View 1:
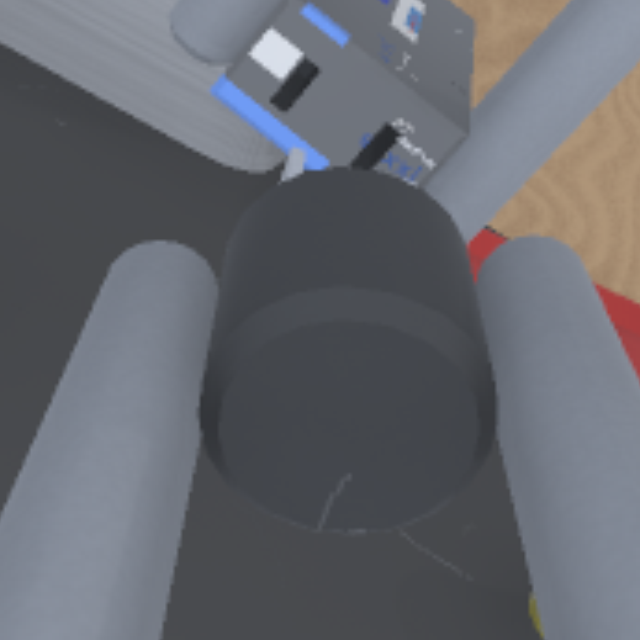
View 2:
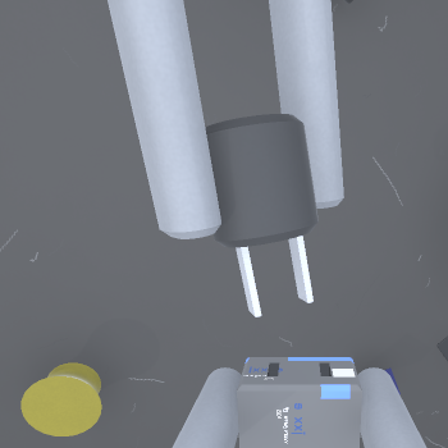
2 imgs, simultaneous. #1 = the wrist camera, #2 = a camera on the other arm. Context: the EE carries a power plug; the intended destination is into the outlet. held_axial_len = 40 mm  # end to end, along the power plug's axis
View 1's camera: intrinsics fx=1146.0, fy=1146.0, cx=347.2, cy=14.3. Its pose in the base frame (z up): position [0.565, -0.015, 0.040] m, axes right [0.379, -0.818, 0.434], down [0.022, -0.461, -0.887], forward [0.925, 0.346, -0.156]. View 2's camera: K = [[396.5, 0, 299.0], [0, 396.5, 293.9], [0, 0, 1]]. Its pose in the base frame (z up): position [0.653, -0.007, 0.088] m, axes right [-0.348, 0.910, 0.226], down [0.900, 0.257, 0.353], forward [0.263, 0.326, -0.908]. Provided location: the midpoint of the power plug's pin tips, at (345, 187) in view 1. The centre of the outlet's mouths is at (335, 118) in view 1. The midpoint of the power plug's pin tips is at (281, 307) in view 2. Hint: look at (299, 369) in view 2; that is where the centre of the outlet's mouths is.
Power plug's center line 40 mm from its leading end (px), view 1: (348, 427)
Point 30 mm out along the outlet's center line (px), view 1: (295, 210)
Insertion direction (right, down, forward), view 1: [0.12, -0.21, 0.97]
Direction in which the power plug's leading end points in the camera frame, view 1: [-0.01, -0.32, 0.95]
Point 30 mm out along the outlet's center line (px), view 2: (299, 248)
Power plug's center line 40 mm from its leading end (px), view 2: (247, 126)
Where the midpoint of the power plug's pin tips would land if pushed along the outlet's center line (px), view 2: (282, 369)
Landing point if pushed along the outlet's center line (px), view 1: (361, 141)
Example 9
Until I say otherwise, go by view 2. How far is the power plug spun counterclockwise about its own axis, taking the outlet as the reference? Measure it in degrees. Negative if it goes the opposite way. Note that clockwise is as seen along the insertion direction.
20
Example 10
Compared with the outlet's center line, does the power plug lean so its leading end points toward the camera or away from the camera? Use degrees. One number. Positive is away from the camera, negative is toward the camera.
0
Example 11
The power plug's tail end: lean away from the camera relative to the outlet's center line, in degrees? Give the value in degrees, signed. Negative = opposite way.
0
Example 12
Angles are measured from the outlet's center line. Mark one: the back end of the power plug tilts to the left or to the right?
left
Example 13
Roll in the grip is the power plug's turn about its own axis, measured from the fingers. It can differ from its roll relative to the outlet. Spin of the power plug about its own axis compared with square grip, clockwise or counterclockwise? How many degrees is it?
Clockwise, 18°
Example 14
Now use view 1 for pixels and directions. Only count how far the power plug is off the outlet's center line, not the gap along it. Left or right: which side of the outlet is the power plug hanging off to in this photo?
right
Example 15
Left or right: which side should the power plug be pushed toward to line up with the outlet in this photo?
left
